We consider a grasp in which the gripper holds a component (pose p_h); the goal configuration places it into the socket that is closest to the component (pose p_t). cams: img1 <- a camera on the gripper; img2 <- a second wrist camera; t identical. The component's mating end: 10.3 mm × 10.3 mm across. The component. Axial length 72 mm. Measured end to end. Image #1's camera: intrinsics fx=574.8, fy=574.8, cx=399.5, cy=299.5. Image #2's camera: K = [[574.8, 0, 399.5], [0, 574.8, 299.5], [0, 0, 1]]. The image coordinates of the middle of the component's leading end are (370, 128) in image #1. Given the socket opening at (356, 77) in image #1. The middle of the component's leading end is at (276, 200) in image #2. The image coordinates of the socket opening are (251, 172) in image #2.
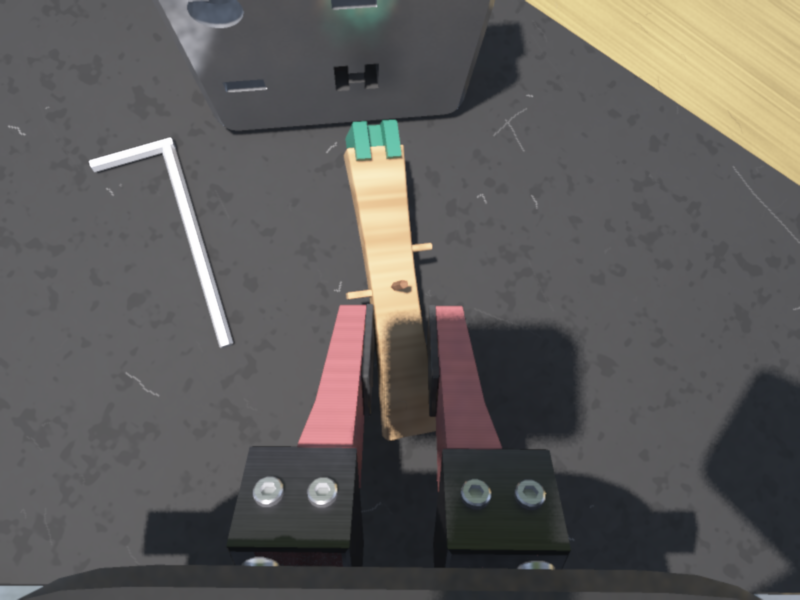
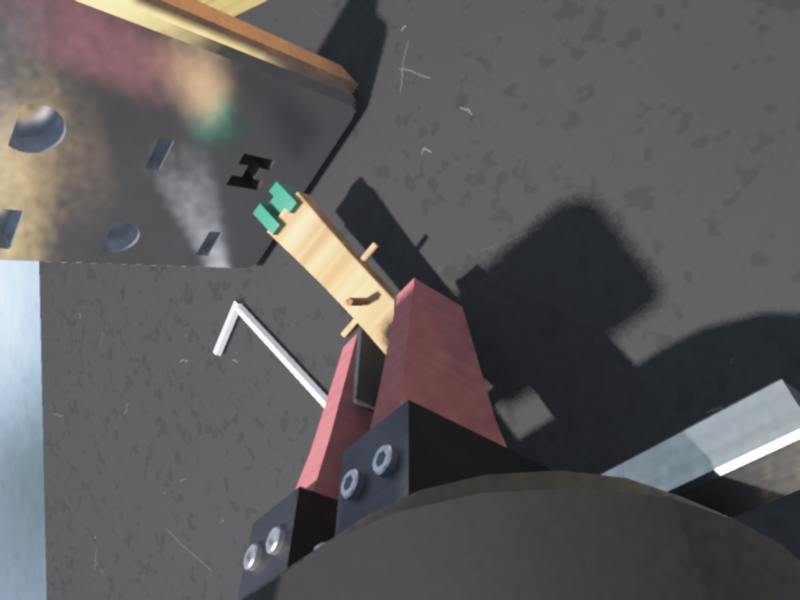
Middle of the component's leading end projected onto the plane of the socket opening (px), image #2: (252, 166)
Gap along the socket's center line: 13.3 mm
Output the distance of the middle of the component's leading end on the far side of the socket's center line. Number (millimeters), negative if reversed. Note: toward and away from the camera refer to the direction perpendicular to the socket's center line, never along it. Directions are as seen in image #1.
-0.4
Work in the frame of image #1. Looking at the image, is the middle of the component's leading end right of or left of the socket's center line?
Right
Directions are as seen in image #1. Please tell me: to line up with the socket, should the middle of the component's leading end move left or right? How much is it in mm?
1.8 mm left
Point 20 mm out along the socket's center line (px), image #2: (286, 223)
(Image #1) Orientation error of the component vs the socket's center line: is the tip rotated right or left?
Left
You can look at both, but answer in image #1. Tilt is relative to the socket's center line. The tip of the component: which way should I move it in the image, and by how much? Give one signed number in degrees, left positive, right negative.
-2°
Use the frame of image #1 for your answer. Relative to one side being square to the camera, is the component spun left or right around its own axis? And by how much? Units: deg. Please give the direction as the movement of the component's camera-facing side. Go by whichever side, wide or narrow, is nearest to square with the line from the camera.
14° right
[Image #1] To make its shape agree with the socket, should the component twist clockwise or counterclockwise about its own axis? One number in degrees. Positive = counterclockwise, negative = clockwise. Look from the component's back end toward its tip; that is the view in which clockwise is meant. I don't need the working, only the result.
10
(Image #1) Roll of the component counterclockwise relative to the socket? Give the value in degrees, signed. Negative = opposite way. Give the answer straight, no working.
-10
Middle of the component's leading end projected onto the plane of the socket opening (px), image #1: (364, 76)
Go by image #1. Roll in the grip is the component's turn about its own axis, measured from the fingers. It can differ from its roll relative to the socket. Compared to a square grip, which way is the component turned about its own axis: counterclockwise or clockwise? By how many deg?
15° clockwise
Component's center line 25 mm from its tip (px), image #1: (384, 234)
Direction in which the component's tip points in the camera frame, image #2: [-0.66, -0.69, 0.28]
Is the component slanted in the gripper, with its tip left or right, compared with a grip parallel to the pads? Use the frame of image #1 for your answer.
Left
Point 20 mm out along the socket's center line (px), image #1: (365, 156)
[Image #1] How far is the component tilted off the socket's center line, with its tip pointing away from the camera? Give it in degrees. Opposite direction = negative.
-9
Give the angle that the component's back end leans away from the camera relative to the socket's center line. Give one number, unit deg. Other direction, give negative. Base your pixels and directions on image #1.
9
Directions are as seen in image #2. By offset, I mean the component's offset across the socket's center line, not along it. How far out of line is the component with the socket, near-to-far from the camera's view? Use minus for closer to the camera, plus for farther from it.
-1.4 mm
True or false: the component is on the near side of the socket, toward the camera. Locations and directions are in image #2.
True
